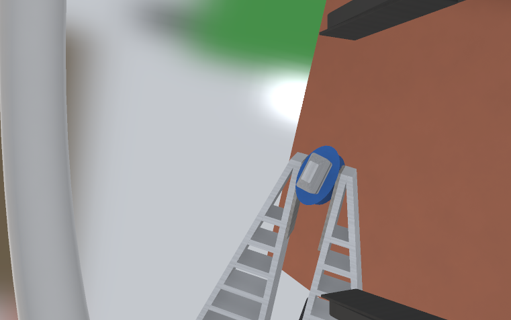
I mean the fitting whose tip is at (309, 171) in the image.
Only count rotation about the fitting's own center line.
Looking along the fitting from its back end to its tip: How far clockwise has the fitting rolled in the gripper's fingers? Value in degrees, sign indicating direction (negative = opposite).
-10

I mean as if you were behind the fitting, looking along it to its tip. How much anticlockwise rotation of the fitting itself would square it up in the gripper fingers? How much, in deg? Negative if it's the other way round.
-10

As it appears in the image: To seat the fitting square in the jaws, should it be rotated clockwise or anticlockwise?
anticlockwise
